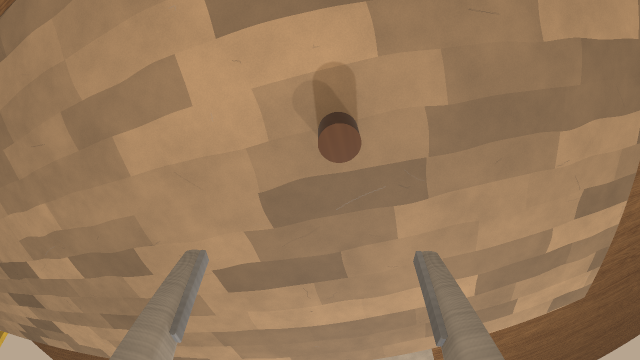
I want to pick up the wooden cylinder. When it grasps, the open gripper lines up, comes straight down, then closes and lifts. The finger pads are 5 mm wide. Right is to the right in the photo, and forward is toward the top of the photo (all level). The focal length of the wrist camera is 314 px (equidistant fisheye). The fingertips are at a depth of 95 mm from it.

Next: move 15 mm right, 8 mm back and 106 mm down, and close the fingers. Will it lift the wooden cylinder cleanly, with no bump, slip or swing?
Yes.
